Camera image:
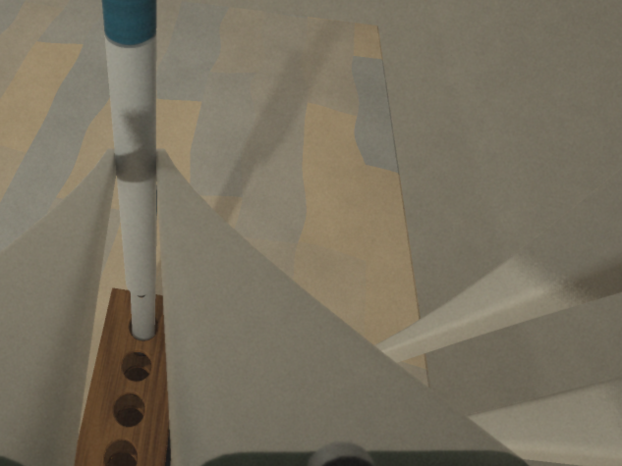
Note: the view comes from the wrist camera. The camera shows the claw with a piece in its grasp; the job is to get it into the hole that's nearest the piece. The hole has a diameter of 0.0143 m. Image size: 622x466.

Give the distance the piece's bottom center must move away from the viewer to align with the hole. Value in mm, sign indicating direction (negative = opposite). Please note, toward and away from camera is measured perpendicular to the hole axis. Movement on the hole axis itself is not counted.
-1.6
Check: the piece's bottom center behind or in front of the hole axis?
Behind
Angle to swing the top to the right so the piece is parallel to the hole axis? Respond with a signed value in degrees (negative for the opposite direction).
+1
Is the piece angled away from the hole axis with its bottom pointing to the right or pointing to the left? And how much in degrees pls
Right, 1 degree
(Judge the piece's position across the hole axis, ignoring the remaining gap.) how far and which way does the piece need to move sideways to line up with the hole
2.9 mm left
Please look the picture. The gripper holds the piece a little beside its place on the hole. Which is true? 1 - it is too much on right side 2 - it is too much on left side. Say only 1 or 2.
1
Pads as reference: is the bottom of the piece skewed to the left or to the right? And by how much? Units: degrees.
Right, 1 degree
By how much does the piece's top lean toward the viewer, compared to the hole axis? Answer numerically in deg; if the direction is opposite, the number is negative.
+2
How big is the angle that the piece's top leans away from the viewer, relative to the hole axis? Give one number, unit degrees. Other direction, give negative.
-2
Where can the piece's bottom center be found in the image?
(141, 297)
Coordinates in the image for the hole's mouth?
(136, 365)
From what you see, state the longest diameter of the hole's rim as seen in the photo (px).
31 px
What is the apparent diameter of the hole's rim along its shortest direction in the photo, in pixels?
30 px
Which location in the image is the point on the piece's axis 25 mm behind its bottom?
(140, 267)
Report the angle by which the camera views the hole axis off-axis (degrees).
21 degrees
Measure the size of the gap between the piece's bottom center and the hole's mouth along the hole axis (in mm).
63.5 mm
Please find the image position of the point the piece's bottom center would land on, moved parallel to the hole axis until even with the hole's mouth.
(142, 361)
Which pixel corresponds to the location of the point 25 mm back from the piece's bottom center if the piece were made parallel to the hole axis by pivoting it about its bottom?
(140, 264)
